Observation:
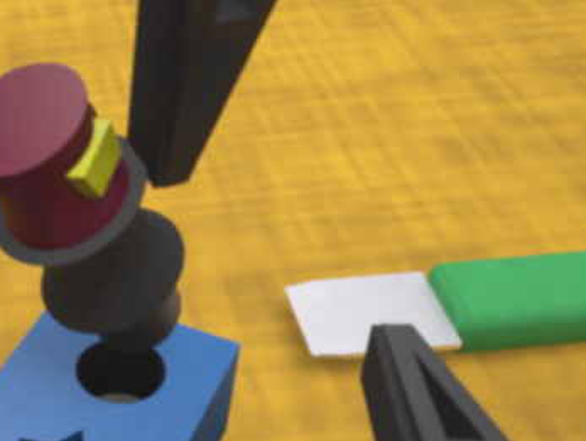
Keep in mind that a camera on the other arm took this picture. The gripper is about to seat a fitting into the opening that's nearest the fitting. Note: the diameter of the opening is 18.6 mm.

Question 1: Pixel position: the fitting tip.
[141, 318]
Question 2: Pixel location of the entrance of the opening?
[120, 369]
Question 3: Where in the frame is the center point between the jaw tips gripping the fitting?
[58, 190]
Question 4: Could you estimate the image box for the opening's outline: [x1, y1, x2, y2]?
[75, 337, 166, 404]
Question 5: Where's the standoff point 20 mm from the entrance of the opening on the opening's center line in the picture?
[123, 297]
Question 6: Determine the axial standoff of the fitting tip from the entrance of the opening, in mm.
9
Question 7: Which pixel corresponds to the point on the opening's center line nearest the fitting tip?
[122, 337]
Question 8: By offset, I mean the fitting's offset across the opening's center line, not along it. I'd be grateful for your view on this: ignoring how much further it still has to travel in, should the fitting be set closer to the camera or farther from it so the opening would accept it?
closer
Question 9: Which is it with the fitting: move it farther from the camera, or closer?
Move it closer to the camera, 6 mm.
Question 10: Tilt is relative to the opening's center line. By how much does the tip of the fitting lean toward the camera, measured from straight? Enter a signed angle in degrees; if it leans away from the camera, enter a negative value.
-14°
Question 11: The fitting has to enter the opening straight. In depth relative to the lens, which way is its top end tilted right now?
Toward the lens
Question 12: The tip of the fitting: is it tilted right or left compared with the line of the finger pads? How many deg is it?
24° right
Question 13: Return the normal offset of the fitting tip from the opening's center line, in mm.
7
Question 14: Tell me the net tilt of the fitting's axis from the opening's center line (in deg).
25
